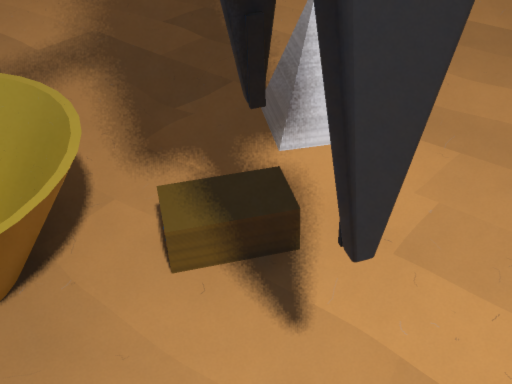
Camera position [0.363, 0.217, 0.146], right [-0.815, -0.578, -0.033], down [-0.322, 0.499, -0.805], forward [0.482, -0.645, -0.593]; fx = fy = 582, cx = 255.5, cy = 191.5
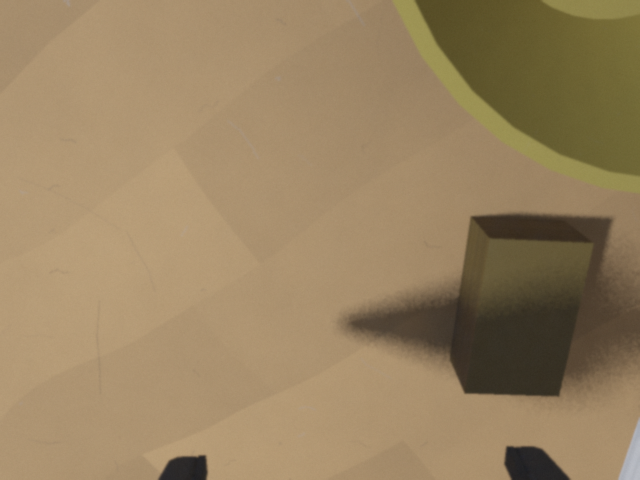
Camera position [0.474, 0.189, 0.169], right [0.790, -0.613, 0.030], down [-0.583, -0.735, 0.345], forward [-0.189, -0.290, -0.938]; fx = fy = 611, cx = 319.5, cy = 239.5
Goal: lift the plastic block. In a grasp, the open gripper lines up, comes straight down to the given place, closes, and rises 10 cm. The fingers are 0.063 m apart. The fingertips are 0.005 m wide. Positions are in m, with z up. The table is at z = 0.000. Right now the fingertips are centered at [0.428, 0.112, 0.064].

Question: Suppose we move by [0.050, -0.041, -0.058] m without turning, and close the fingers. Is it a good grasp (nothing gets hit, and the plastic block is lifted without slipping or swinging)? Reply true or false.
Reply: true

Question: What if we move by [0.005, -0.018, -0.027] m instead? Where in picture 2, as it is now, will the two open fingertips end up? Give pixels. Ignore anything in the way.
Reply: [282, 423] and [523, 416]

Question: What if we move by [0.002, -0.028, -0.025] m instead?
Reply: [299, 460] and [538, 453]

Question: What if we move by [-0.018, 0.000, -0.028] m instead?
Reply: [170, 423] and [412, 416]
